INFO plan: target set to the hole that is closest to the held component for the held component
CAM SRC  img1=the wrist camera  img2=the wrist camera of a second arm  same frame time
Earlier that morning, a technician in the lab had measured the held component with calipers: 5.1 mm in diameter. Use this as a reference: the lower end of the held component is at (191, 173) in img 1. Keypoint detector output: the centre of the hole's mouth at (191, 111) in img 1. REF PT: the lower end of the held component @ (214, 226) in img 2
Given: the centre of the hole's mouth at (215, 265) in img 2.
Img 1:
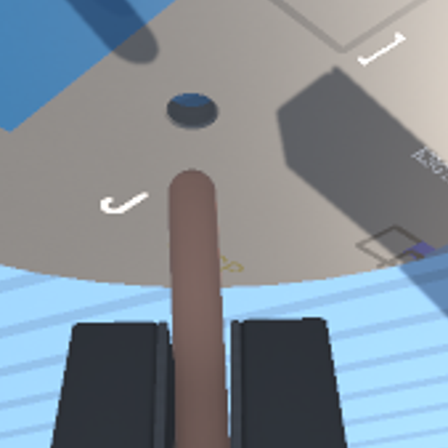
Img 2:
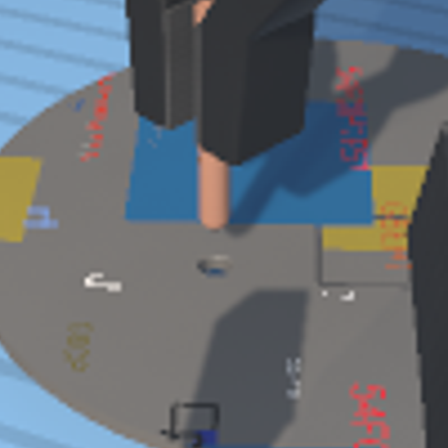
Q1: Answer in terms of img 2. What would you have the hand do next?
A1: Swing the held component's rear end 4 degrees further from the camera, pivoting on its tip. Then push it straight in.
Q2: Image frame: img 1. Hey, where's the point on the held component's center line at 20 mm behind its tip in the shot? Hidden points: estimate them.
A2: (198, 348)
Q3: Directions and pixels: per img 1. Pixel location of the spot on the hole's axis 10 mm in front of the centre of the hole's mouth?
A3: (191, 187)
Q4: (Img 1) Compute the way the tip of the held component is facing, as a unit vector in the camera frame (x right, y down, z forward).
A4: [-0.06, -0.90, 0.44]
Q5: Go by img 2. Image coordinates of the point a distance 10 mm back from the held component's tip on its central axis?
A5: (214, 178)
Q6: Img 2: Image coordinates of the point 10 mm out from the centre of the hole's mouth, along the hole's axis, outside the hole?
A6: (215, 217)
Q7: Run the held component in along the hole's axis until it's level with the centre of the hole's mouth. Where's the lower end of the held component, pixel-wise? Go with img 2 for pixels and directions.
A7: (214, 265)
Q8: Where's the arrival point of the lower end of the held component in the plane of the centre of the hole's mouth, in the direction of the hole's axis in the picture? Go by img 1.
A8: (191, 112)
